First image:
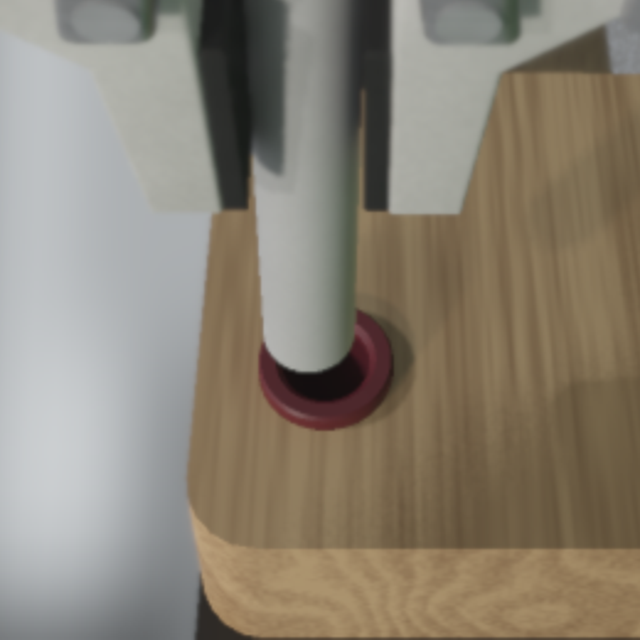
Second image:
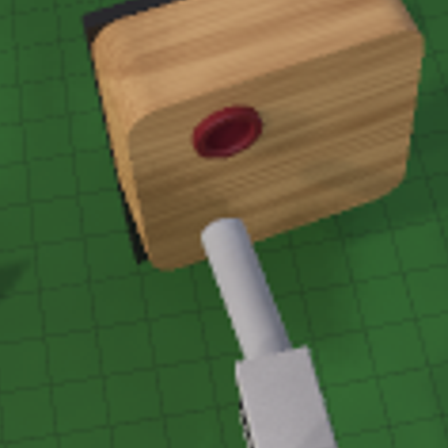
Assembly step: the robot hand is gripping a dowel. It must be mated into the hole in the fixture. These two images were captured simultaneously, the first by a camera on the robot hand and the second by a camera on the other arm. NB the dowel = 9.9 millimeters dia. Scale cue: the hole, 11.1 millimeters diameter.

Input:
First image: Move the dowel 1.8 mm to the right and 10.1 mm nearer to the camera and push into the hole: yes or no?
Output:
No. That move goes the wrong way. Move the dowel 1.8 mm to the right and 10.1 mm further from the camera. Then push it straight in.

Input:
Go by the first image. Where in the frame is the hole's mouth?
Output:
(325, 358)

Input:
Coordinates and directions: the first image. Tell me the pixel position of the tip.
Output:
(309, 334)

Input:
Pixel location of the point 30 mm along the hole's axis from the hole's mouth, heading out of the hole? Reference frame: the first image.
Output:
(322, 217)

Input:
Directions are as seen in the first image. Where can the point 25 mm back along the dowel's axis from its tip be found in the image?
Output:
(307, 205)

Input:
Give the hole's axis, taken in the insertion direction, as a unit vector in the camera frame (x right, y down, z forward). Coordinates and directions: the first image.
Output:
[-0.02, 0.67, 0.74]

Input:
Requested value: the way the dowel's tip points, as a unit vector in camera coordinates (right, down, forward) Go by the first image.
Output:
[-0.04, 0.65, 0.76]

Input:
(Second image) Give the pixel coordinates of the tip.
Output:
(221, 228)

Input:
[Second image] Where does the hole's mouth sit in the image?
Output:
(229, 137)

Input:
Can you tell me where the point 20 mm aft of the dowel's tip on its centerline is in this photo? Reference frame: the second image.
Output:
(250, 306)

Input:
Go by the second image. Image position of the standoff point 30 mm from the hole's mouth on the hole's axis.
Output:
(277, 244)

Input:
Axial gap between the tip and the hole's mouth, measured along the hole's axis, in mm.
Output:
22.3 mm

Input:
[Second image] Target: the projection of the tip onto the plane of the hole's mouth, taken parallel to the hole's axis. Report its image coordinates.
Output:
(188, 148)

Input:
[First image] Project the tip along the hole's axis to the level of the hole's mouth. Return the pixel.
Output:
(313, 432)
